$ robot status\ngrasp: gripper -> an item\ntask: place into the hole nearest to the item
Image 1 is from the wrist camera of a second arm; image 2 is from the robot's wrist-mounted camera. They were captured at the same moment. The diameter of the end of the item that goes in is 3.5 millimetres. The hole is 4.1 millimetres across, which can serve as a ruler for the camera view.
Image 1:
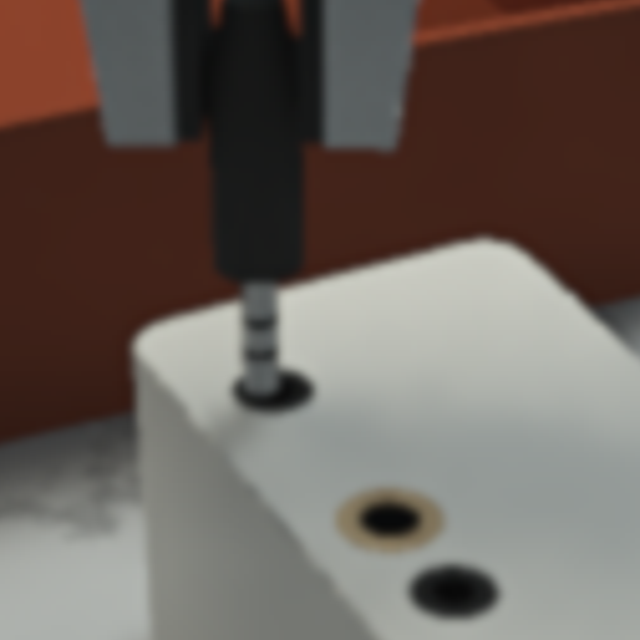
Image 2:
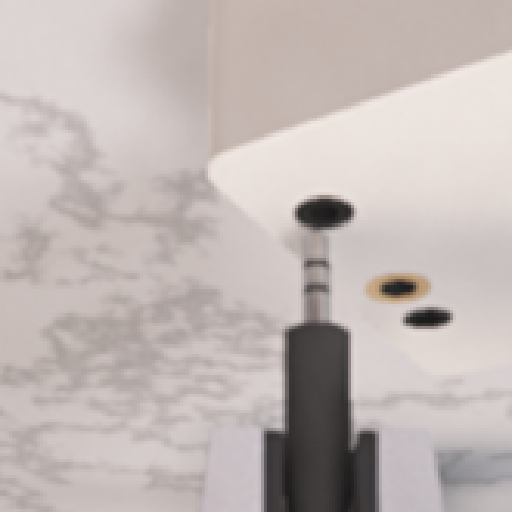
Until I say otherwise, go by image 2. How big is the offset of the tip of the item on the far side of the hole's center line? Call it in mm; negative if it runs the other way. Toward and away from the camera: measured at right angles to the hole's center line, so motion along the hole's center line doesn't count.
2.4
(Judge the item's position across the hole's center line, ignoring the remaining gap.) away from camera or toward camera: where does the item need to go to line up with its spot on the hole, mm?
toward camera, 2.4 mm
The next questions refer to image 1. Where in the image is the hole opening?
(273, 390)
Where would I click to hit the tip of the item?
(261, 388)
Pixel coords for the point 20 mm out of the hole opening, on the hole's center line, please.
(270, 211)
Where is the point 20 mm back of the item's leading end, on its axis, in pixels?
(257, 206)
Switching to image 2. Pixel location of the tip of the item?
(315, 235)
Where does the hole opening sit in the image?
(324, 212)
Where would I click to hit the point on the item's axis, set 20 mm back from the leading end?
(317, 379)
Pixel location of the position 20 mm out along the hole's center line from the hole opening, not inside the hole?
(325, 358)
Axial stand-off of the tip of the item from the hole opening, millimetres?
1.8 mm
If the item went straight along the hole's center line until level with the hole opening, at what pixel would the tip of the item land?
(315, 223)
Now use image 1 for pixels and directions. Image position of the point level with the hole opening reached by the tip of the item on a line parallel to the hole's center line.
(261, 404)
